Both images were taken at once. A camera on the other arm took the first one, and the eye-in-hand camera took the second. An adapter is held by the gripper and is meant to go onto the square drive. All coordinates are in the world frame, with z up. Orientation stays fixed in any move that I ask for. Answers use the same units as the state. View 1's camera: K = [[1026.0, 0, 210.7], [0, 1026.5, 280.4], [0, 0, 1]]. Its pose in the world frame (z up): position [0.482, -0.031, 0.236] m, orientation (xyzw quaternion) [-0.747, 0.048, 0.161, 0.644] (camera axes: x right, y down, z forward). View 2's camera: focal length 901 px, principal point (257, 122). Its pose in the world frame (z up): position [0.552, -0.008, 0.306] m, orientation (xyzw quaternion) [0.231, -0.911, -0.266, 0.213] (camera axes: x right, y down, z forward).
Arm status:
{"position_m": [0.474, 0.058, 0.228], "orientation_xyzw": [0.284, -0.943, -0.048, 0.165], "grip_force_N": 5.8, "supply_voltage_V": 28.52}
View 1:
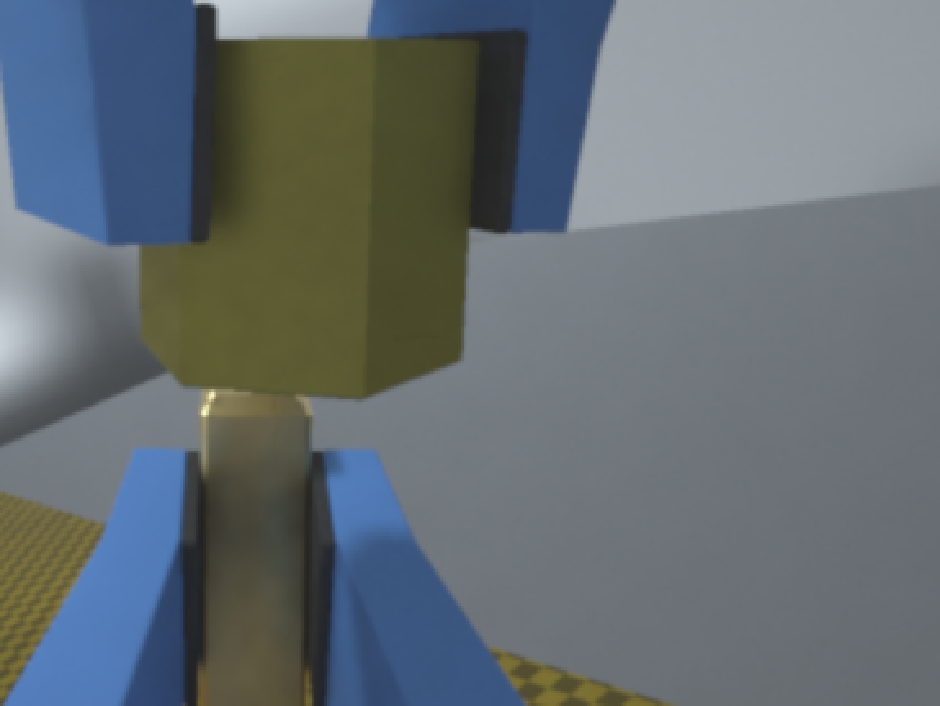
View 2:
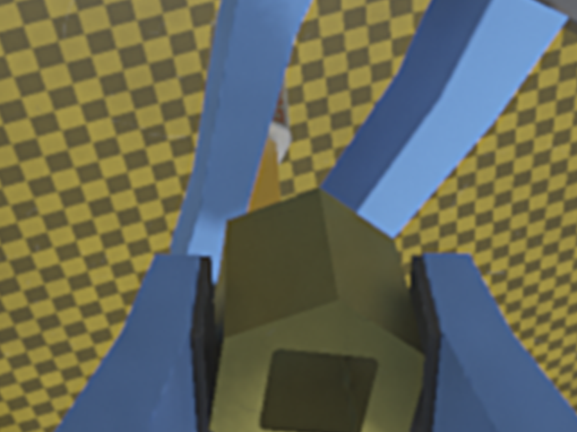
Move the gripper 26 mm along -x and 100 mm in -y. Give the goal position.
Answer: [0.448, -0.042, 0.228]
